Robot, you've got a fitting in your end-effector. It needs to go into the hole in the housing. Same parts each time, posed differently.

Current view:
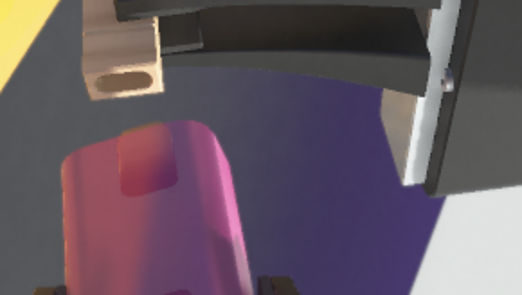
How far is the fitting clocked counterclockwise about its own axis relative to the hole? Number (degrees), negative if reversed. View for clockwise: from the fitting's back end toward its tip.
12
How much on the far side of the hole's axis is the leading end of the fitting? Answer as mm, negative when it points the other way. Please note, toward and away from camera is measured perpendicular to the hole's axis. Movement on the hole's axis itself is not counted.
2
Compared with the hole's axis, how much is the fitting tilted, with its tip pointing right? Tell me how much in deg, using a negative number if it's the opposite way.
-3
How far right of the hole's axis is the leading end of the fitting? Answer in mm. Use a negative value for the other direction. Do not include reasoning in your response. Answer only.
3
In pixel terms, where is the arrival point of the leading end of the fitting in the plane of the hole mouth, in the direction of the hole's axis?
(141, 89)
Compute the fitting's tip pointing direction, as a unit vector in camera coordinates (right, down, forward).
[-0.13, -0.78, 0.61]
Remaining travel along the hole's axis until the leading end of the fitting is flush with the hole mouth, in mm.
10 mm

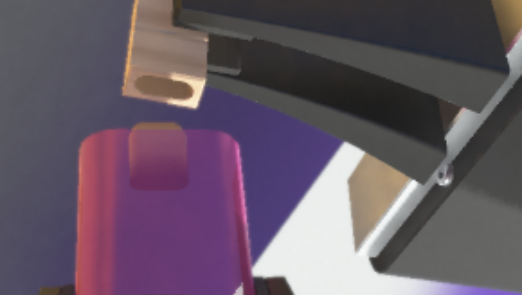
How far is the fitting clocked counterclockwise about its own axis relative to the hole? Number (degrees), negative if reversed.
8
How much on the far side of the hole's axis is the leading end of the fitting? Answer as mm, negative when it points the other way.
4
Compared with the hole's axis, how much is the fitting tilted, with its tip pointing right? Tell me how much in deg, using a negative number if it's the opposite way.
-6
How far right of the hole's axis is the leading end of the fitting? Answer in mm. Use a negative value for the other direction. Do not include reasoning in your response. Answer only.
0
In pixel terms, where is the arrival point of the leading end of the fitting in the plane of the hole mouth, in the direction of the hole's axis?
(159, 103)
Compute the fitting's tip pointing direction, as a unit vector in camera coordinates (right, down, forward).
[-0.06, -0.80, 0.59]
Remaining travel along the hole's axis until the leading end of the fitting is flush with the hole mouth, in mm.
6 mm

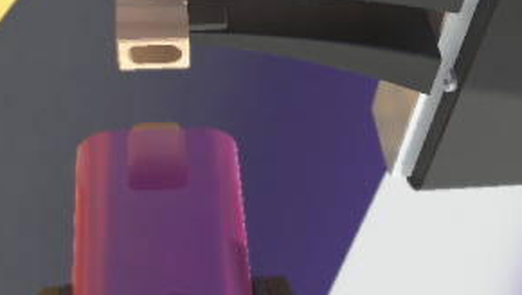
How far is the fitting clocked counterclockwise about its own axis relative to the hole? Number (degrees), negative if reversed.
0
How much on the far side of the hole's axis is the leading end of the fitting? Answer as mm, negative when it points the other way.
0
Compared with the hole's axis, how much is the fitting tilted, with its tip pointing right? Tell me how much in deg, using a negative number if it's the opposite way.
0
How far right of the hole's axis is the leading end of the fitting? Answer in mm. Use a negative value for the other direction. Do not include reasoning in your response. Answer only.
0
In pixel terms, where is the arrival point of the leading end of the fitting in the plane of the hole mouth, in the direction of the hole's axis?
(153, 54)
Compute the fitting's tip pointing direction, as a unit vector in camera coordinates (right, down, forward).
[-0.06, -0.80, 0.59]
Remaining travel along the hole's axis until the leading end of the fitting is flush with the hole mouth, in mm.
18 mm

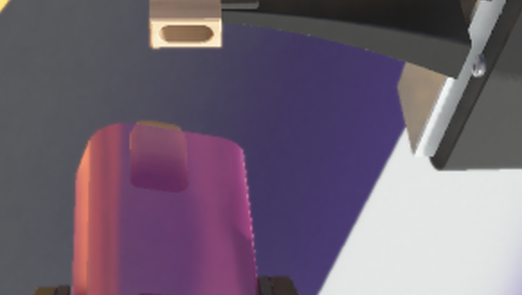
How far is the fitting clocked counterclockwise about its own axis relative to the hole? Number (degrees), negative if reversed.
-18
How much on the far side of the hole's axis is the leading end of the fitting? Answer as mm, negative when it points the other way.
0
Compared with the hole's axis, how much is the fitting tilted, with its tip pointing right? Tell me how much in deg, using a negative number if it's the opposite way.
-2
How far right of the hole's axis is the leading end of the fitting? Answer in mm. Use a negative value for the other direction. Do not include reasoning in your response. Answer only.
-5
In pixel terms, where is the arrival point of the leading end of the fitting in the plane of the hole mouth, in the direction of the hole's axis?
(157, 35)
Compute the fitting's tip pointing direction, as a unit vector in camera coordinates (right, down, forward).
[-0.06, -0.80, 0.59]
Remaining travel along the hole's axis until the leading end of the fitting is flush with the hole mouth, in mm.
22 mm

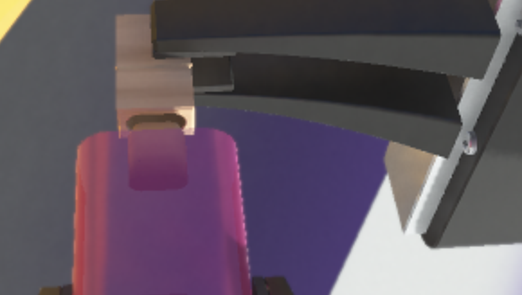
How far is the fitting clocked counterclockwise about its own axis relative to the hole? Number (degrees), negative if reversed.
0
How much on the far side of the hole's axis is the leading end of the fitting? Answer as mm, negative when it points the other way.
0
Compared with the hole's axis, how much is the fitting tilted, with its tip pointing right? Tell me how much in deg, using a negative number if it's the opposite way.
0
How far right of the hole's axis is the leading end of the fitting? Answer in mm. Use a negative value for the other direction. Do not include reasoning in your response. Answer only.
0
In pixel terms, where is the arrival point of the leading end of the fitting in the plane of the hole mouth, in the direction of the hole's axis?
(156, 123)
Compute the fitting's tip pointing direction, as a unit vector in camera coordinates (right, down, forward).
[-0.06, -0.80, 0.59]
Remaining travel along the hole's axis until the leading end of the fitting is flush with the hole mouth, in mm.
1 mm

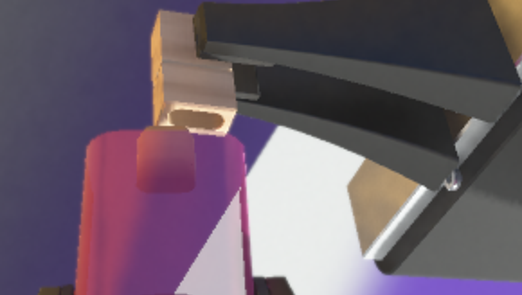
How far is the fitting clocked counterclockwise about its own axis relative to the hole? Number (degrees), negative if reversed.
13
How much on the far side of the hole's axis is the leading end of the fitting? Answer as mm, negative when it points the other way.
-1
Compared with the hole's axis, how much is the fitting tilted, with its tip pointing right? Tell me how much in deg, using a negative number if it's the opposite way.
2
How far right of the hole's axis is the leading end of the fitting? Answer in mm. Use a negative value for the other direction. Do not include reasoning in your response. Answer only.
-5
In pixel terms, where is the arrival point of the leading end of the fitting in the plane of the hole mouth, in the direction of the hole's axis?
(165, 117)
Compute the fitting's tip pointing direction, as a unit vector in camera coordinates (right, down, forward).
[-0.02, -0.78, 0.63]
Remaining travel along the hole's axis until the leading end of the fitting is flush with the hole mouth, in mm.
4 mm

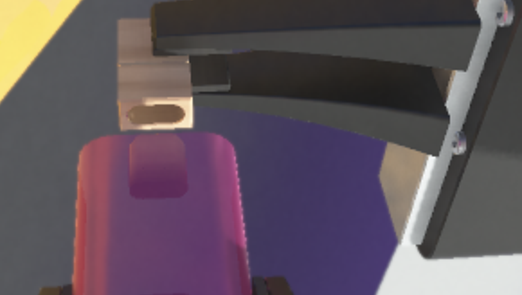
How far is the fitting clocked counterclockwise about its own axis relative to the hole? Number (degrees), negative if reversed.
0
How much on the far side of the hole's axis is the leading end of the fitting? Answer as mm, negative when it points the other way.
0
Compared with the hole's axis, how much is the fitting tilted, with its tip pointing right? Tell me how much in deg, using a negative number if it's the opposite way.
0
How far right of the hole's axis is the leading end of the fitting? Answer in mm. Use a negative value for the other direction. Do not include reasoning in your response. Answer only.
0
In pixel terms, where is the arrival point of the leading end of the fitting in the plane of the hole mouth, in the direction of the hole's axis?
(155, 114)
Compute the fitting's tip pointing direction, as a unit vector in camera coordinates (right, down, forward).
[-0.06, -0.74, 0.68]
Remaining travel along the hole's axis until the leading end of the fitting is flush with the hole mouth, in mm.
7 mm
